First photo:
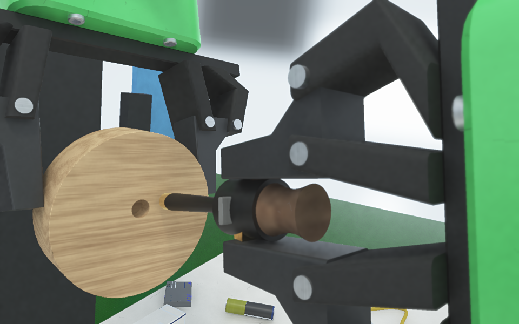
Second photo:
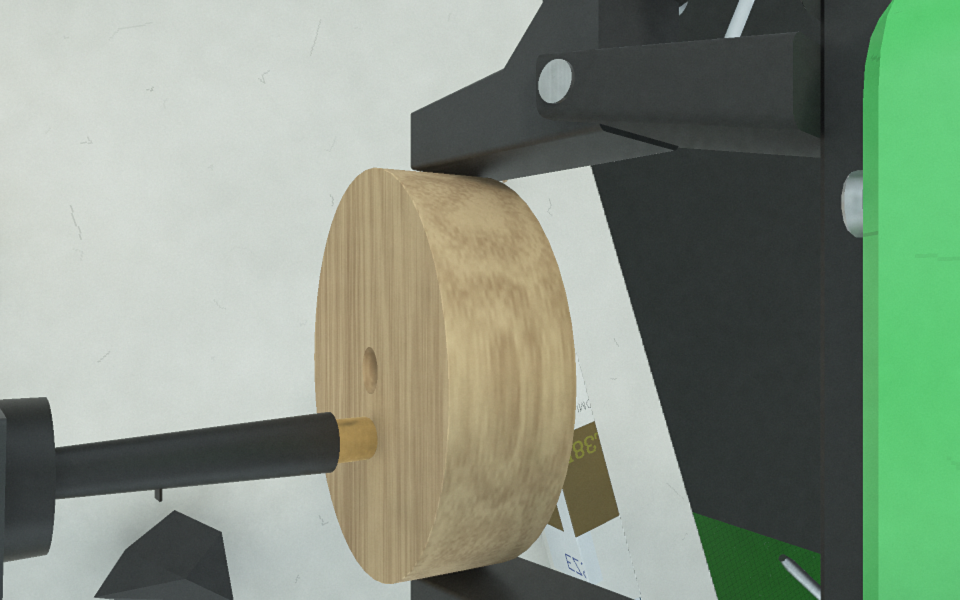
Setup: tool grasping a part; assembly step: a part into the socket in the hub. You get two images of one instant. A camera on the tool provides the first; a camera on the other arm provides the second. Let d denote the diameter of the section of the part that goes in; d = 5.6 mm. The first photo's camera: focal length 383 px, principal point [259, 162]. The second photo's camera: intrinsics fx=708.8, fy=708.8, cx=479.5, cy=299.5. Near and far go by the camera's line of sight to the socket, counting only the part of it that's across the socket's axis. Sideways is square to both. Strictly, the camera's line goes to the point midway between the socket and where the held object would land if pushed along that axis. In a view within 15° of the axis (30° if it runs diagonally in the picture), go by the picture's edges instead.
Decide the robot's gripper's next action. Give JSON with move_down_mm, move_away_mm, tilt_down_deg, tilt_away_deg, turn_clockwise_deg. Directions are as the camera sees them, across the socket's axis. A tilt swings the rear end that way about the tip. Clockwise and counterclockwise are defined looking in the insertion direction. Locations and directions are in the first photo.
{"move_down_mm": 5.7, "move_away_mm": -6.8, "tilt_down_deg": 9, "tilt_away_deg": 6, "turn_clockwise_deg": 0}
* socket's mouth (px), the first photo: [140, 208]
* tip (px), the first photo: [165, 201]
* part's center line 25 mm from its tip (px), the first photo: [209, 204]
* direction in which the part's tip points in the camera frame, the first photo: [-0.69, 0.03, 0.72]
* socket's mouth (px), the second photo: [369, 370]
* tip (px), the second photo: [367, 437]
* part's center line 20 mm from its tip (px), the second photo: [213, 455]
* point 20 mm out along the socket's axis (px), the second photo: [213, 377]
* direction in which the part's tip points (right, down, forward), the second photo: [0.79, 0.02, 0.61]
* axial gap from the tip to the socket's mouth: 0.11 cm
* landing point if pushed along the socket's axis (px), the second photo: [375, 437]
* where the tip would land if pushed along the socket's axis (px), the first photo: [164, 200]

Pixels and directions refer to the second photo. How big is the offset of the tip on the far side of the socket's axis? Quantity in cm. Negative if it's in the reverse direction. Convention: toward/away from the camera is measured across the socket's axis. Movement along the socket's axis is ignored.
-0.08

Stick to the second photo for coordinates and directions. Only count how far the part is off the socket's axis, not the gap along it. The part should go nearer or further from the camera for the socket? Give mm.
Further, 0.8 mm.
